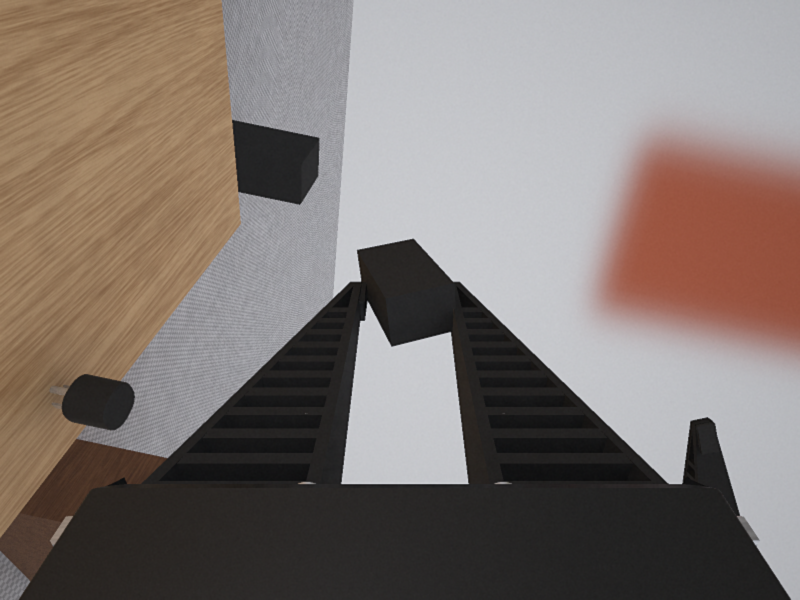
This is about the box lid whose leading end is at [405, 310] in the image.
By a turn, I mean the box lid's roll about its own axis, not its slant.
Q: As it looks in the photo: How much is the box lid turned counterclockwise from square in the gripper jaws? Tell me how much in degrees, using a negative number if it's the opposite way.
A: 17
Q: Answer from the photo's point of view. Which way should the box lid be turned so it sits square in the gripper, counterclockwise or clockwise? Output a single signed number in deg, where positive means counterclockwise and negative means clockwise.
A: -17
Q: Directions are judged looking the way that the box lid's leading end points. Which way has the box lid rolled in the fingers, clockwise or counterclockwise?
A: counterclockwise
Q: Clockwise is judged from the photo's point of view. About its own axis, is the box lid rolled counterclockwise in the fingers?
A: yes
